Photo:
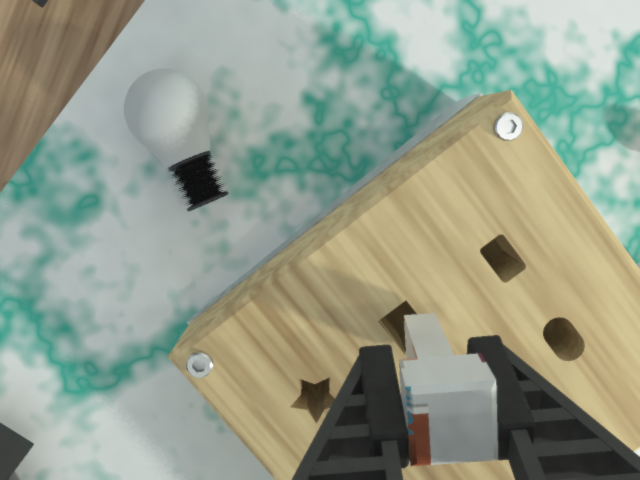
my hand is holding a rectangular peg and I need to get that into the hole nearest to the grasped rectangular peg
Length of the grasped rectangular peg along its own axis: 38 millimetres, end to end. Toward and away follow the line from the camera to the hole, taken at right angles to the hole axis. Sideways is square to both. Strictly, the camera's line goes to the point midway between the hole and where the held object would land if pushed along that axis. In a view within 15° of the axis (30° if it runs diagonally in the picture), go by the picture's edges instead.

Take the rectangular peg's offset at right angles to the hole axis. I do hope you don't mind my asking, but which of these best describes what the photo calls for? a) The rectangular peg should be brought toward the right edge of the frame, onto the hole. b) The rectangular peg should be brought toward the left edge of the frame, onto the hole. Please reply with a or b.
b
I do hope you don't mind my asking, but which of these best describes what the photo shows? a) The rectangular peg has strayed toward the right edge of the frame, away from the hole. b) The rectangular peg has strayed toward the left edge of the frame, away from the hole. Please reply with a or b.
a
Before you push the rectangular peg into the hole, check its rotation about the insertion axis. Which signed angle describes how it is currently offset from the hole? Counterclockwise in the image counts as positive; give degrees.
-33°
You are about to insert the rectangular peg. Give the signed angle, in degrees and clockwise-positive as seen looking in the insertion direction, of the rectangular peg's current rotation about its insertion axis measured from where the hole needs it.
+33°
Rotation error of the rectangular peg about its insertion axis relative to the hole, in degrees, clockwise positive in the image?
+33
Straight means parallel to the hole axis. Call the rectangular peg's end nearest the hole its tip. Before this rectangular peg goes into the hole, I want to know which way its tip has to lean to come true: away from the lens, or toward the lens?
Away from the lens
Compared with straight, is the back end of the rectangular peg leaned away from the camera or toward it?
Away from the camera
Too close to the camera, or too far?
Too far.
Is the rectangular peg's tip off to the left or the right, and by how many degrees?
The right, 2°
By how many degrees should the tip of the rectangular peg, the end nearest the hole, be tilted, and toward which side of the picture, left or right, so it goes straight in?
2° to the left
